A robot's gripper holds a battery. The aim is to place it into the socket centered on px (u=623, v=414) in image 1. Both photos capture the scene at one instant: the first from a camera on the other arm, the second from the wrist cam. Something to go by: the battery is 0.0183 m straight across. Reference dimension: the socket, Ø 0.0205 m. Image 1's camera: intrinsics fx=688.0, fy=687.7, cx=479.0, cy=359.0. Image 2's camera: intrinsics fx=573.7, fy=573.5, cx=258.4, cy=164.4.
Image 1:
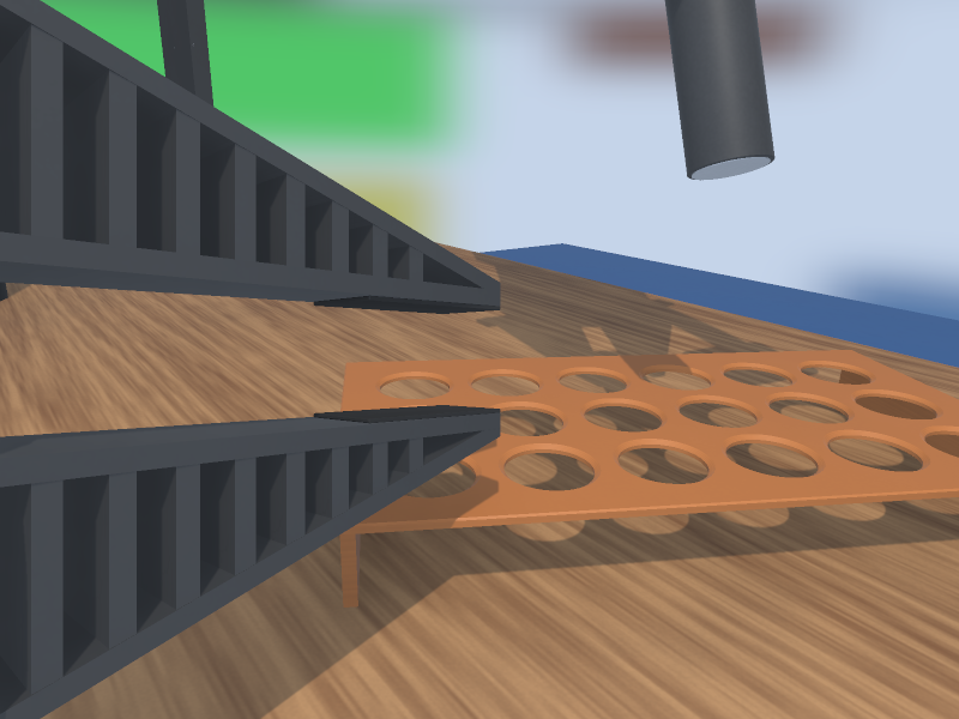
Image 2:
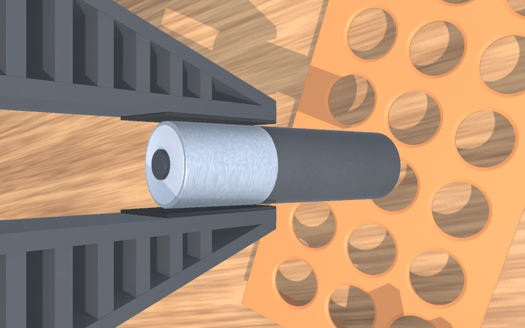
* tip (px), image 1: (730, 169)
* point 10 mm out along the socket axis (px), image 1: (626, 379)
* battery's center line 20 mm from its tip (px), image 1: (718, 79)
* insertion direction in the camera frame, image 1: [-0.02, 0.95, 0.32]
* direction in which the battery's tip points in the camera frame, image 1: [0.13, 0.99, 0.01]
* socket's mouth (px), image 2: (390, 185)
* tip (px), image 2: (374, 165)
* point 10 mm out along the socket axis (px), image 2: (381, 185)
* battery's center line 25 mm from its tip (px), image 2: (307, 165)
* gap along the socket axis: 64 mm
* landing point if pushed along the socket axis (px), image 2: (439, 165)
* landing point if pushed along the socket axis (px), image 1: (694, 436)
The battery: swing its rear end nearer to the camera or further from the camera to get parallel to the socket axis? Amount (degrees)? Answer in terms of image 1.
15° nearer
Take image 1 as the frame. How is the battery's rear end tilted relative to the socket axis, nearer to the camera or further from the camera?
further
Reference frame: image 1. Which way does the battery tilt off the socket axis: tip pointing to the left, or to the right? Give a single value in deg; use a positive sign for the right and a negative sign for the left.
13
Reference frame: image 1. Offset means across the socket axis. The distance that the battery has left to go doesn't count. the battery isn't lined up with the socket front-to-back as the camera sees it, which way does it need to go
back, away from the camera
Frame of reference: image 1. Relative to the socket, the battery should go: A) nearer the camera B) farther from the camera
B
